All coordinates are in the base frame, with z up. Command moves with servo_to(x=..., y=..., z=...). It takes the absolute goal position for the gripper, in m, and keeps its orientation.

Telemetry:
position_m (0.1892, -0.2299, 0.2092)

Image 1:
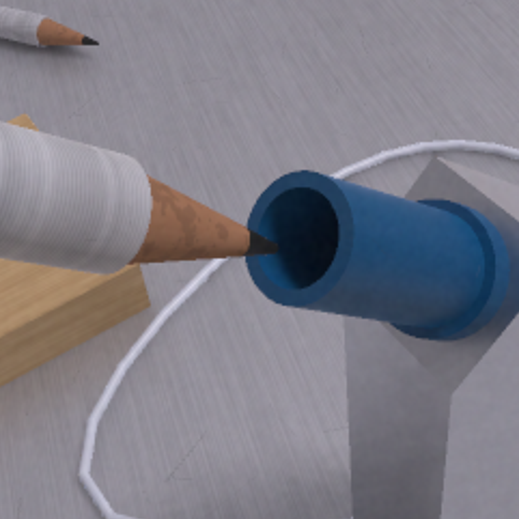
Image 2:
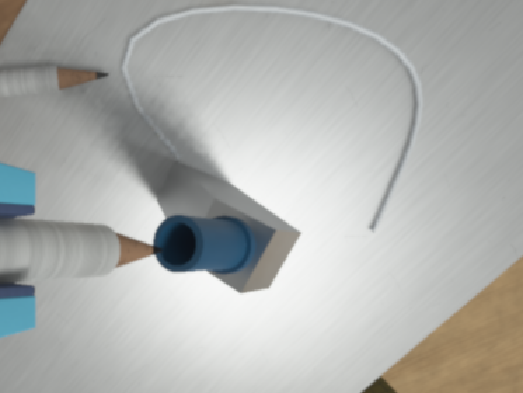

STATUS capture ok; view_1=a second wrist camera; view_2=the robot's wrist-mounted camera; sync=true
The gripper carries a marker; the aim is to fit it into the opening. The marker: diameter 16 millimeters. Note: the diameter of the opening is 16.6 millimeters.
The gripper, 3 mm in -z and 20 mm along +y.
servo_to(x=0.1892, y=-0.2099, z=0.2062)
